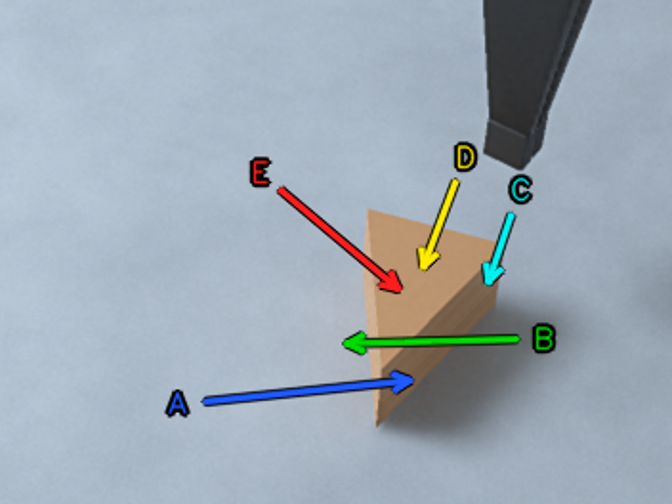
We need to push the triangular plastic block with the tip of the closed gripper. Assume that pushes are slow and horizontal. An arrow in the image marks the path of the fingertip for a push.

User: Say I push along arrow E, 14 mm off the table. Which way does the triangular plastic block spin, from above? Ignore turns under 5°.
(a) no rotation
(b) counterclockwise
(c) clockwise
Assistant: c
